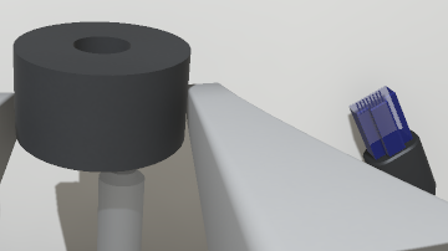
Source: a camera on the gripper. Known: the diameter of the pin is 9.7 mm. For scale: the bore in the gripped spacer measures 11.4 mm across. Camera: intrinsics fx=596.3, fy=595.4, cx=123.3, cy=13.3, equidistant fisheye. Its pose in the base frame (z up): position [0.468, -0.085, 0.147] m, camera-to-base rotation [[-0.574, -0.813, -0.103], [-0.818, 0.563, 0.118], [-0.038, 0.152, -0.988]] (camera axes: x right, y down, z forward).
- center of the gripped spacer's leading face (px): [100, 131]
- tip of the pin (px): [122, 168]
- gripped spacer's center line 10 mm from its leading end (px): [101, 86]
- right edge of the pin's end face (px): [136, 169]
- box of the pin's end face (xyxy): [107, 163, 136, 174]
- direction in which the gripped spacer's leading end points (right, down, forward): [-0.03, 0.97, 0.25]
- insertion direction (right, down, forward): [-0.03, 0.99, 0.15]
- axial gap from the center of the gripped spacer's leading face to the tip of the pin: 8 mm
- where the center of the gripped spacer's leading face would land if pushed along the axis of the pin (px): [99, 168]
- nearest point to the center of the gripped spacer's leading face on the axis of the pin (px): [123, 132]

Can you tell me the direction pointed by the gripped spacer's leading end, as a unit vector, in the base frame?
[-0.79, 0.60, -0.09]

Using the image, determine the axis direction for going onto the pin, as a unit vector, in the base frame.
[-0.80, 0.60, 0.00]

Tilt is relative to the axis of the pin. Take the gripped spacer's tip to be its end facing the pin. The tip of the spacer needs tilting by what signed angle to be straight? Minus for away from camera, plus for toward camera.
+5°

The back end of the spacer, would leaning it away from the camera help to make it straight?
Yes

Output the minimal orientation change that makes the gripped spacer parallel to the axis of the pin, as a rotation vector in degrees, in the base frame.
[3, 4, 0]

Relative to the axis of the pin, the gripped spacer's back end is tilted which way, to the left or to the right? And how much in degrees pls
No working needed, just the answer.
0°
